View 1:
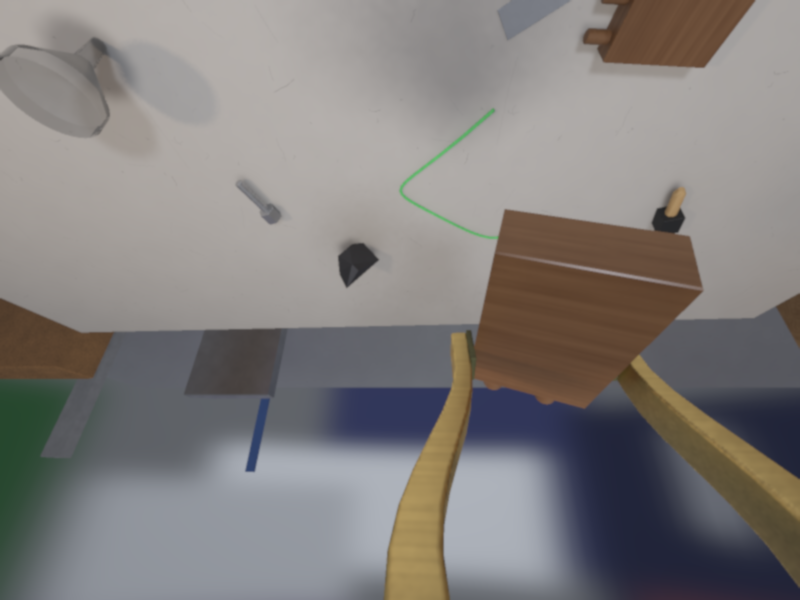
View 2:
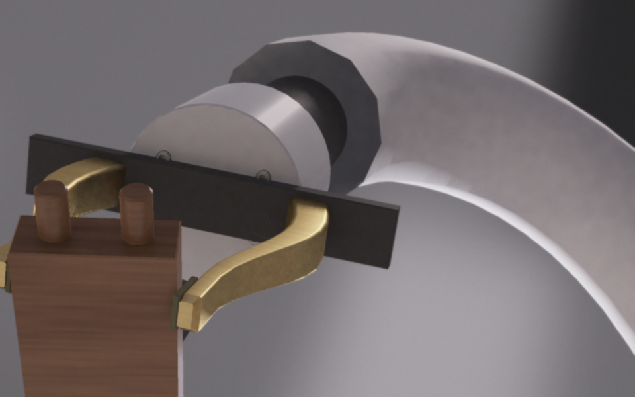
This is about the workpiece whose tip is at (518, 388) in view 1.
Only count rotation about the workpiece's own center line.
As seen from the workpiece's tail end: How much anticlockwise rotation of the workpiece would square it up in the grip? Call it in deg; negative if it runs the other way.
16
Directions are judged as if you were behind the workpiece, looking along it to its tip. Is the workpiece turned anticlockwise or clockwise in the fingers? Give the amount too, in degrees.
16° clockwise
